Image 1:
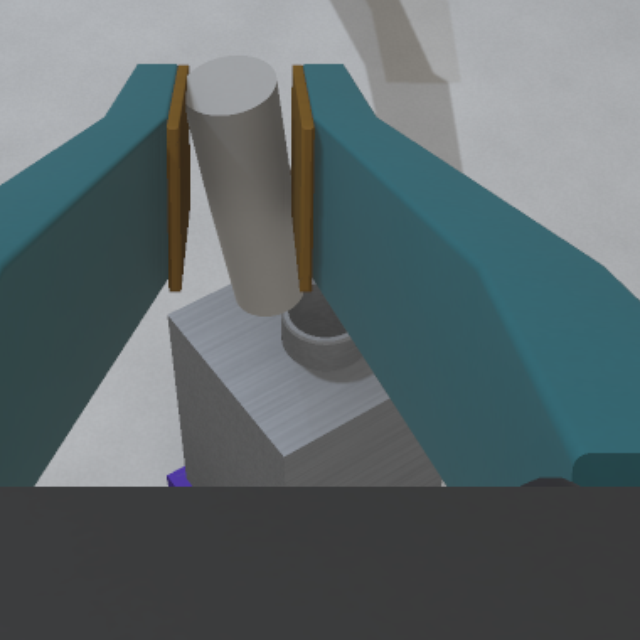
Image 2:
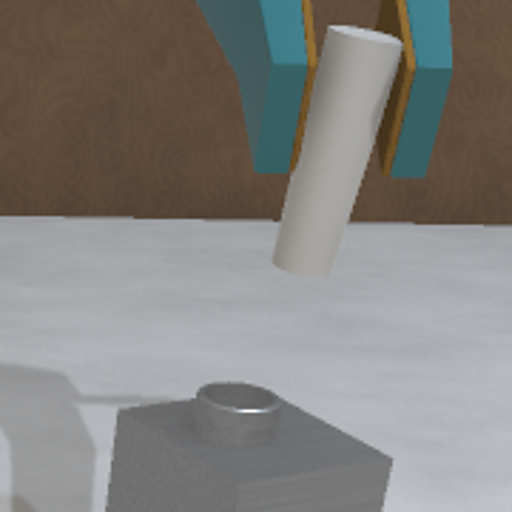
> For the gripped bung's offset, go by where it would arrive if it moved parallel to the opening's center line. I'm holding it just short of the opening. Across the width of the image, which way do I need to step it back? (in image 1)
To the right.
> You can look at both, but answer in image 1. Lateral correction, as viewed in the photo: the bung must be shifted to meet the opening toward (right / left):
Right
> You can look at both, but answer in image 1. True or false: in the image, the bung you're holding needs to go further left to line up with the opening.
False
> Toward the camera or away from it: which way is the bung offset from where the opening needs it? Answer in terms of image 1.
Toward
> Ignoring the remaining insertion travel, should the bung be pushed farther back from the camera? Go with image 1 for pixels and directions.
Yes.
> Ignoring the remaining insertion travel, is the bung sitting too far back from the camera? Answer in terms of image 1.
No.
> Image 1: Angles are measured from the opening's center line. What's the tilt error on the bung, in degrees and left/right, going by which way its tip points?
6° right
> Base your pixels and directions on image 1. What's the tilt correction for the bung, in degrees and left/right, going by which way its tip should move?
6° left
